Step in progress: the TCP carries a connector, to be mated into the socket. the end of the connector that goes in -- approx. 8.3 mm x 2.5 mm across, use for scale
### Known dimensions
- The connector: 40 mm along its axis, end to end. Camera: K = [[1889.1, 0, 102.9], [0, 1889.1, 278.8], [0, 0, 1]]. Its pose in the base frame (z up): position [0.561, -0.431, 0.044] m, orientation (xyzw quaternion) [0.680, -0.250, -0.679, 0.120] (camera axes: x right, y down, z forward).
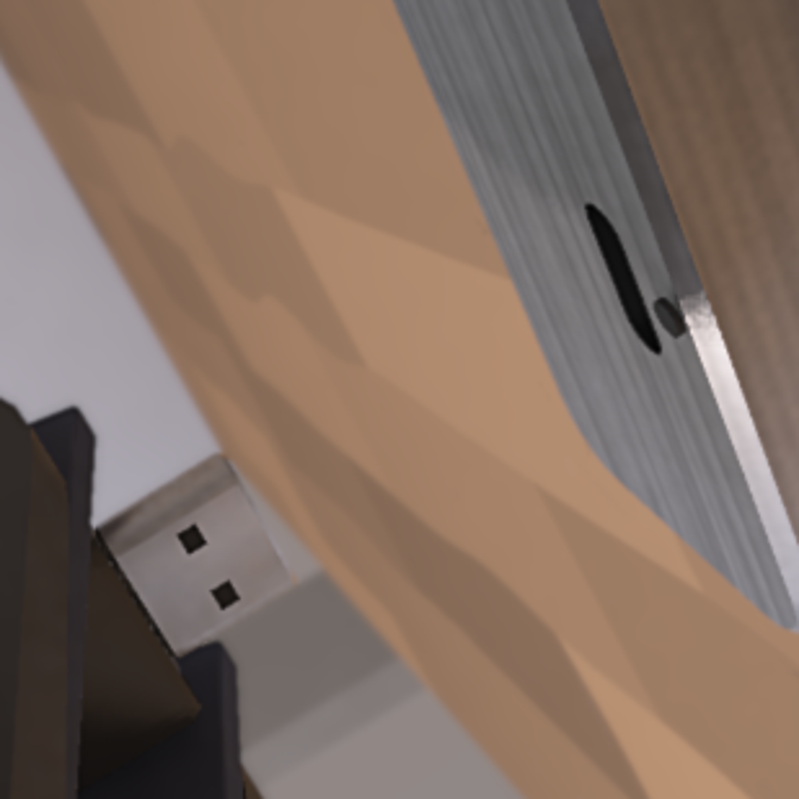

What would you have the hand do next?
Shift the connector 0.9 mm toward the top of the picture and 1.3 mm further from the camera. Then guide it straight in.
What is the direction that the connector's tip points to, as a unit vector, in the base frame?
[0.01, 0.01, -1.00]
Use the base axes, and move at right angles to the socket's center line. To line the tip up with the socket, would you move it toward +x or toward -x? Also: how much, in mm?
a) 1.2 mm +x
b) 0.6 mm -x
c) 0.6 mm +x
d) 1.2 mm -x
d
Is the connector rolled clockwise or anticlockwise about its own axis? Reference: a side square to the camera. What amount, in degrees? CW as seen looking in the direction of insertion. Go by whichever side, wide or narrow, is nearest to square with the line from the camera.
35° clockwise
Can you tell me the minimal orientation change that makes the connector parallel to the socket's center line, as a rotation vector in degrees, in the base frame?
[-1, 1, 0]
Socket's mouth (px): (623, 279)
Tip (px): (261, 516)
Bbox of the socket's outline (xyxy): [585, 202, 661, 354]
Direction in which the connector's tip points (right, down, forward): [0.85, -0.52, 0.04]
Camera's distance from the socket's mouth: 9.4 cm
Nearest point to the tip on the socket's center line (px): (249, 501)
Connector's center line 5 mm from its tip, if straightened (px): (169, 571)
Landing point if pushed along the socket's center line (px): (640, 291)
